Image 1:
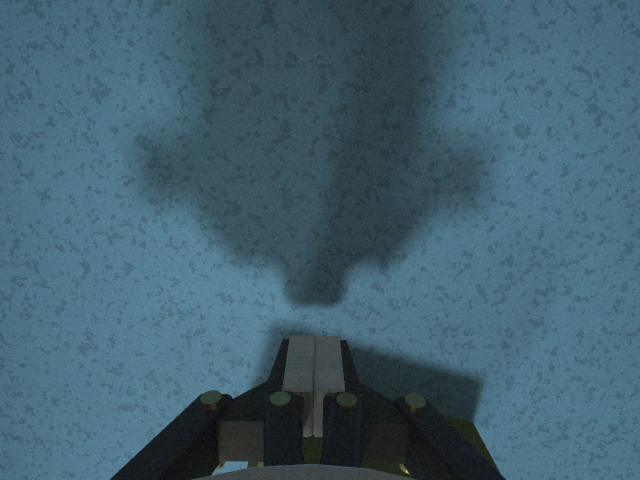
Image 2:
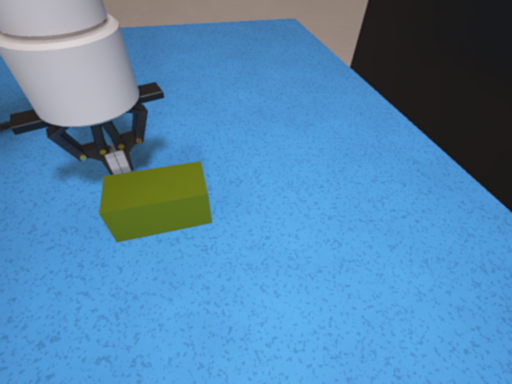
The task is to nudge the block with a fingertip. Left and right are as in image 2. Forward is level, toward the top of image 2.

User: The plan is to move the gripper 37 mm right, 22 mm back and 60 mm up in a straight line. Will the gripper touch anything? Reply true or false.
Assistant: false
